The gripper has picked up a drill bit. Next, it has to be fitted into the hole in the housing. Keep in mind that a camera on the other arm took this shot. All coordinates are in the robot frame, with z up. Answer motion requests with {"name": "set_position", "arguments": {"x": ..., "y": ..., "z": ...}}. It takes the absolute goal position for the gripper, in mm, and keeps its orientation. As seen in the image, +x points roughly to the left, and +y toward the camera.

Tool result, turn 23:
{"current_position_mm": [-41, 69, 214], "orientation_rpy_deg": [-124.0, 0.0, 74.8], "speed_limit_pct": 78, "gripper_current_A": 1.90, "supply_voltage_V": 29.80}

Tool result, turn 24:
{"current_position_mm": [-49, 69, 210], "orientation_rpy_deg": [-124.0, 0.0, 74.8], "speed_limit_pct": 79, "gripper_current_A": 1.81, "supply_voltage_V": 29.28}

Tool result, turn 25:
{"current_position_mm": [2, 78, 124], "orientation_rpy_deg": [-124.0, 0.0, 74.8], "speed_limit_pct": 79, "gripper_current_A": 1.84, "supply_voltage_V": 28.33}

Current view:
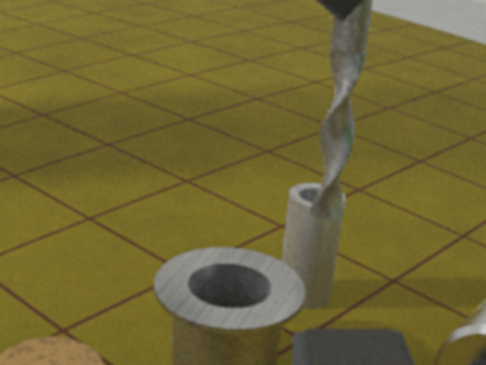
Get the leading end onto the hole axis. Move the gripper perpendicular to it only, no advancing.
{"name": "set_position", "arguments": {"x": 3, "y": 61, "z": 124}}
